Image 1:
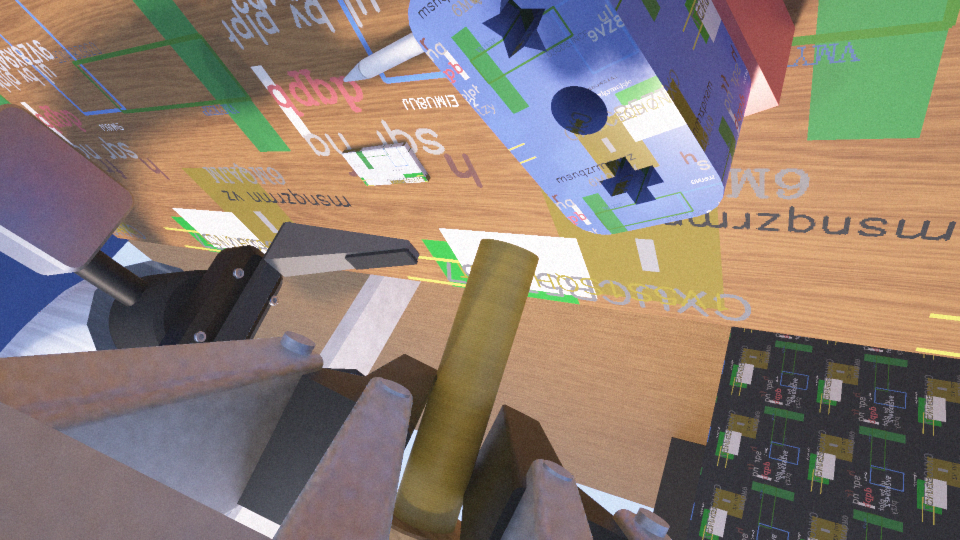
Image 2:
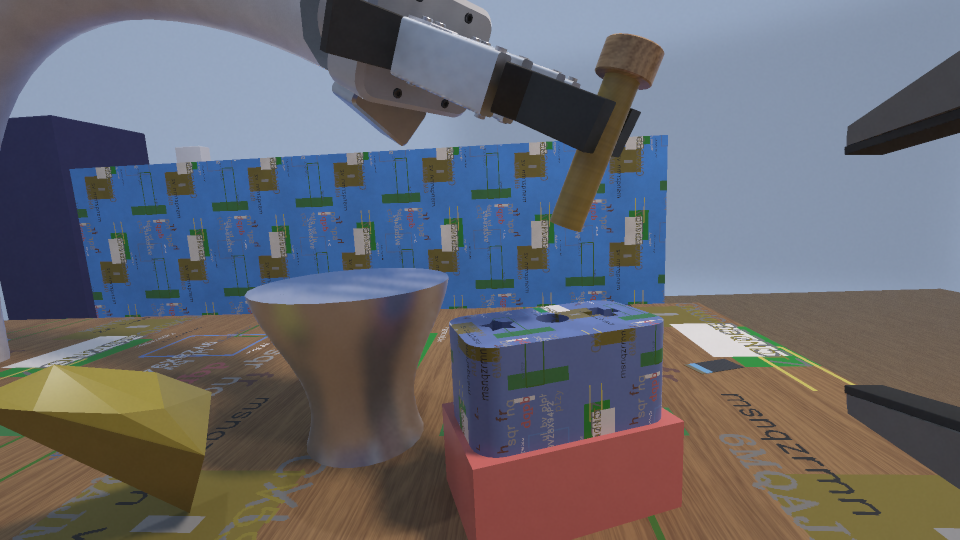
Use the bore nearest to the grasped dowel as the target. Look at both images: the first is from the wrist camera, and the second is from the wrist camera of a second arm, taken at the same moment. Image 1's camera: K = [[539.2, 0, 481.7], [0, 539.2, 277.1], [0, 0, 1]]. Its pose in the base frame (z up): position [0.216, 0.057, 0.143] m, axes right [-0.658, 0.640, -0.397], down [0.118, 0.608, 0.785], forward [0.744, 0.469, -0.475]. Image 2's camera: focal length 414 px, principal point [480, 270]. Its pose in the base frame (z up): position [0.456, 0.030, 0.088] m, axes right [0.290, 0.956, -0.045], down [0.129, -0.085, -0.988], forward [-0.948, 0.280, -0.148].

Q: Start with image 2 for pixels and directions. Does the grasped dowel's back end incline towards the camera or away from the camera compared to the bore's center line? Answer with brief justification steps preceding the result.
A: If it were straight, the grasped dowel would be seen about 87° from end-on
It's seen about 85° from end-on
Its back end leans 87 - 85 = 2° towards the camera, so its leading end points away from the camera
Answer: towards

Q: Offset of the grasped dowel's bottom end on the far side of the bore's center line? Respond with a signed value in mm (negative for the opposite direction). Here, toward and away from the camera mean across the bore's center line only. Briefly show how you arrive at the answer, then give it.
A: Image 2: leading end at [565, 226], bore at [552, 318]
Image 1: leading end at [509, 249], bore at [578, 111]
Let g be the gap along the axis, d the offset away from image 2's camera, and s the offset to the right in image 2
s ≈ 6.1 mm
In image 2 it looks 38.1 mm out along the axis: 0.96 g + 0.27 d = 38.1
In image 1 it looks -0.3 mm across the axis (right is positive): 0.88 d + 0.48 s = -0.3
Solving: g = 40.7 mm, d = -3.7 mm
Answer: -3.7

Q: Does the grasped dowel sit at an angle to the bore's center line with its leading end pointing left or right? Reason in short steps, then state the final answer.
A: Leading end at [565, 226]
50 mm back along its center line: [612, 104]
If it were straight, that would be at [563, 100]
The difference has a component of 48.7 px right
At about 2.63 px/mm, that's 48.7 / 2.63 = 18.5 mm
Its back end leans asin(18.5 / 50) = 22° that way, so its leading end points left
Answer: left
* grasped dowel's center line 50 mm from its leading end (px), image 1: [437, 473]
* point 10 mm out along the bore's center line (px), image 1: [565, 138]
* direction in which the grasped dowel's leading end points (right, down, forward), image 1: [0.31, -0.94, 0.14]
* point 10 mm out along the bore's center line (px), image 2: [551, 296]
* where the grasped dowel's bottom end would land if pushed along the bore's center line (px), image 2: [566, 320]
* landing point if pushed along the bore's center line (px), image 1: [568, 130]
